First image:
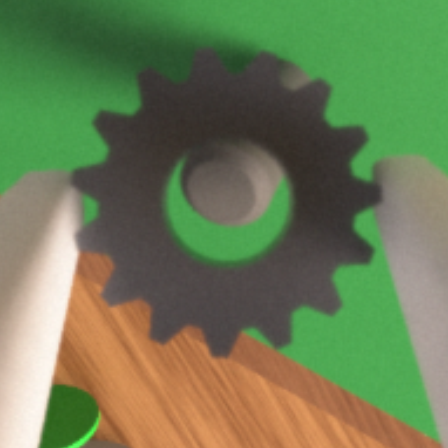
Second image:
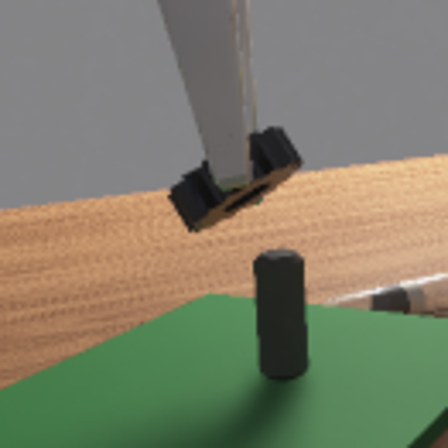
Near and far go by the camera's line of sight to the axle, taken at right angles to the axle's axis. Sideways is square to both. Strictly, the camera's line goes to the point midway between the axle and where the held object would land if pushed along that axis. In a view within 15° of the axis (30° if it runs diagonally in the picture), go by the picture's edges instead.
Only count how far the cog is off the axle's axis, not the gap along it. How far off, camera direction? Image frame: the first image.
9.0 mm too close to the camera.

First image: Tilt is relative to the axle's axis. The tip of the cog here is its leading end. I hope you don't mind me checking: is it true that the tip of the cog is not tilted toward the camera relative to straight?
Yes

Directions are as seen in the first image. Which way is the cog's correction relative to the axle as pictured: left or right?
Left

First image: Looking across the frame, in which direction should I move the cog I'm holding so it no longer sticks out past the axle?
To the left.
